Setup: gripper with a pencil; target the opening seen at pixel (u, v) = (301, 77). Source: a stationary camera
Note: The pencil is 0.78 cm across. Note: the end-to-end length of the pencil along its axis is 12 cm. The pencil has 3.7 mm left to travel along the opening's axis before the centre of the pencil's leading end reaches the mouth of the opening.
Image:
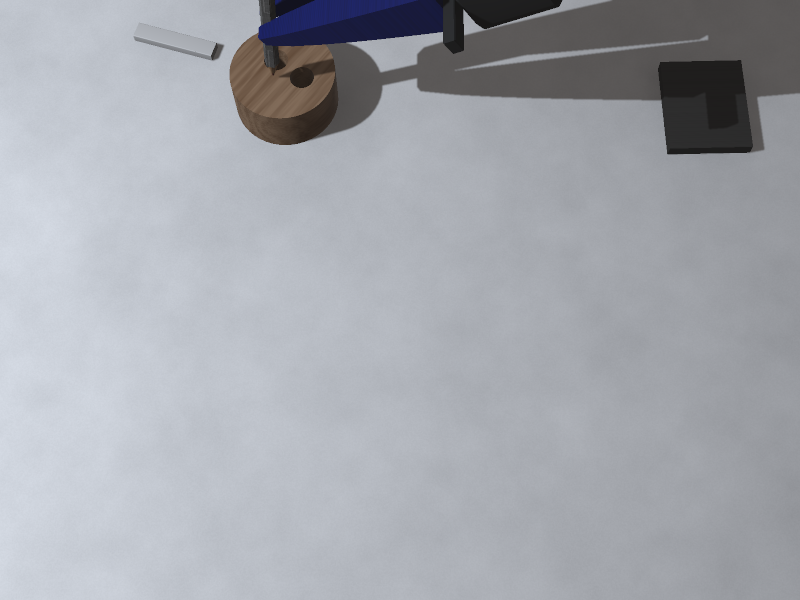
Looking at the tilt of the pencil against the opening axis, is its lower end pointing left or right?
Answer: left
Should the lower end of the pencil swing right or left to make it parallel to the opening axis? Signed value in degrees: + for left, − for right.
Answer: -3
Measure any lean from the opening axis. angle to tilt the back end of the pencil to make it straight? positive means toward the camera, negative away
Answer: -6°
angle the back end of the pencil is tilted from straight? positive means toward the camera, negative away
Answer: +6°
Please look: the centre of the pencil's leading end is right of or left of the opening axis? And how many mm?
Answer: left, 15 mm
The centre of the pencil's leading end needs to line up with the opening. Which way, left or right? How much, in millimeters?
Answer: right, 15 mm
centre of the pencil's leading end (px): [273, 74]
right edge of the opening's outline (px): [313, 75]
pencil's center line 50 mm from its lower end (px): [269, 28]
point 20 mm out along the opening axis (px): [298, 56]
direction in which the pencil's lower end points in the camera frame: [-0.06, 0.28, 0.96]
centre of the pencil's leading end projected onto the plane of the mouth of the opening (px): [274, 78]
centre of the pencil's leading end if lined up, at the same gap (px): [301, 73]
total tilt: 6°
